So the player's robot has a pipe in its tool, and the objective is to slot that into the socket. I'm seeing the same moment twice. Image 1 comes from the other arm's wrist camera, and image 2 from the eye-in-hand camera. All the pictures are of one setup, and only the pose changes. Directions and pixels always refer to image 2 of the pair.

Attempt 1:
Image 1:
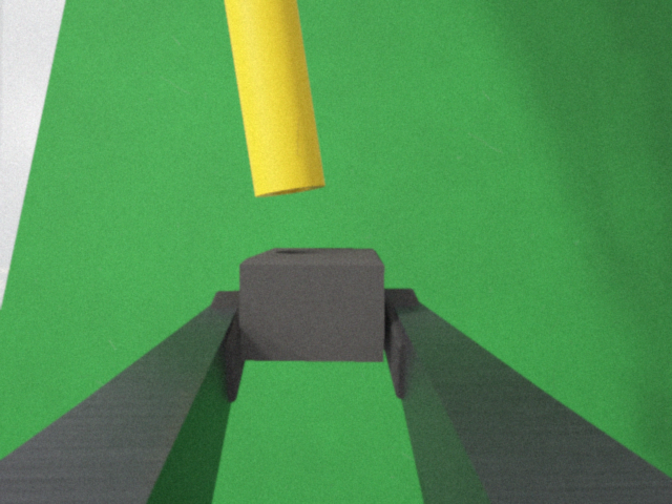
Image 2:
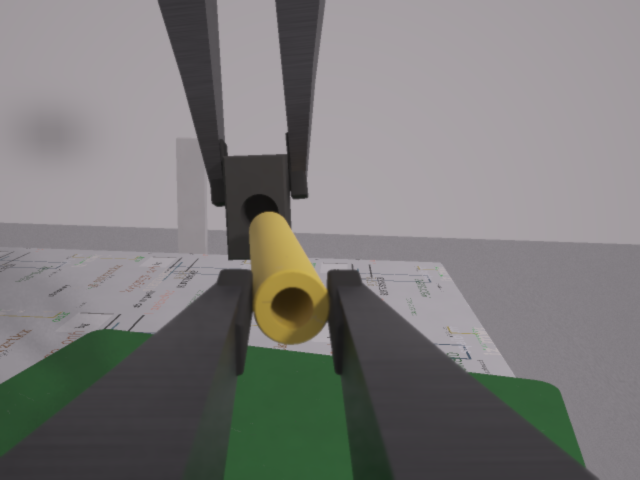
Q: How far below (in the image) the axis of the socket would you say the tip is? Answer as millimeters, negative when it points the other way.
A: 7
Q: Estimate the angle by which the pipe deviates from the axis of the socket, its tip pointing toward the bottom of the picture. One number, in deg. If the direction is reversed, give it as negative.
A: -1
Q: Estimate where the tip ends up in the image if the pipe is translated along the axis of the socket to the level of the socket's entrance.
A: x=273, y=227
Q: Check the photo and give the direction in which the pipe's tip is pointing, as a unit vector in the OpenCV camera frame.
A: [-0.12, -0.14, 0.98]

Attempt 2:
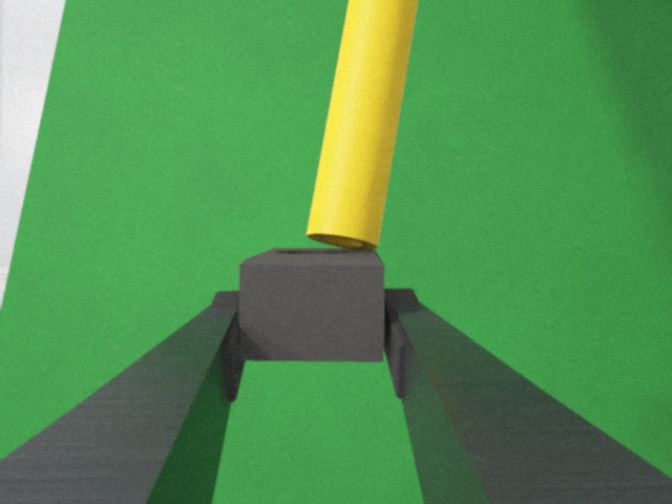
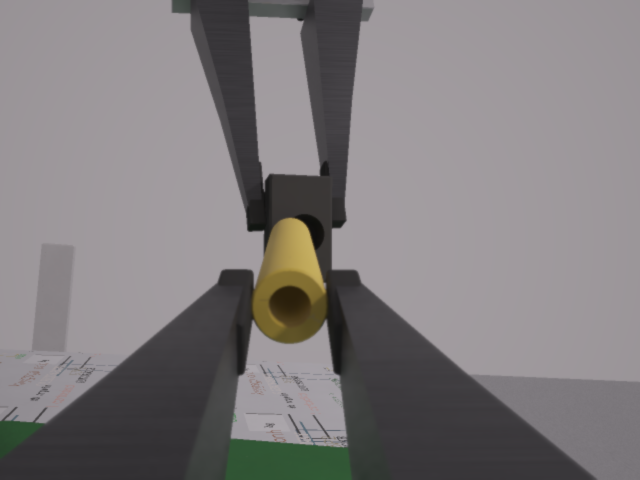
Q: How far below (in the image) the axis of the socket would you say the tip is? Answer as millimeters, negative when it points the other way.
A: 2
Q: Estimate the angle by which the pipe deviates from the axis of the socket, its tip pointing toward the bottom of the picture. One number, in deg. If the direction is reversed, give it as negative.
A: -12
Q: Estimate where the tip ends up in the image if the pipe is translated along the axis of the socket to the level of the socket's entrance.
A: x=289, y=238
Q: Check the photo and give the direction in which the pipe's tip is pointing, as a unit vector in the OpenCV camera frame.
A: [-0.05, -0.12, 0.99]

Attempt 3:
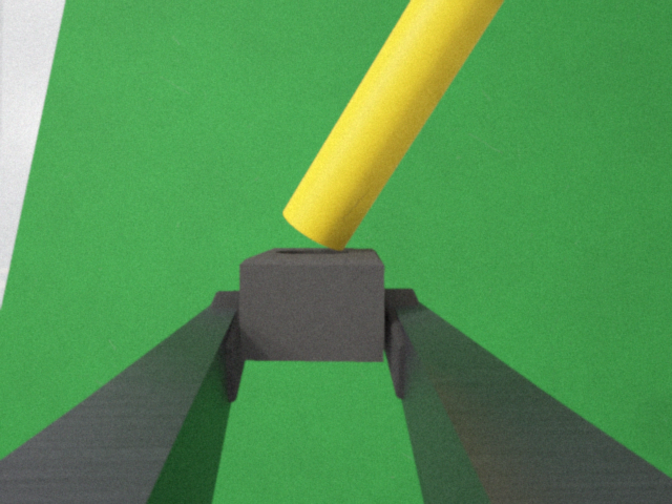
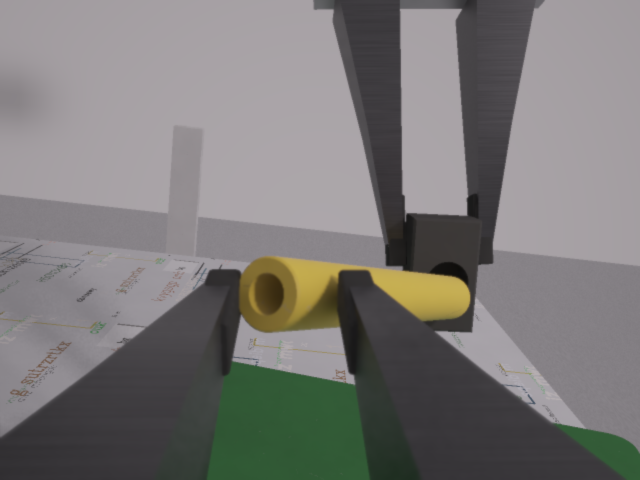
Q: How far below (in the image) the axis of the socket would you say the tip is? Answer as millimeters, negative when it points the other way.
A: 5
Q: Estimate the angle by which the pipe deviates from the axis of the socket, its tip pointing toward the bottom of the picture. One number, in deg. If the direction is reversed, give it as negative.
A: 12
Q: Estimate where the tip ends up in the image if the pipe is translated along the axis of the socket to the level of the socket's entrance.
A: x=446, y=294
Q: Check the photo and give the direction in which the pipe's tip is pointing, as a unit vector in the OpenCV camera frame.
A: [0.50, 0.09, 0.86]
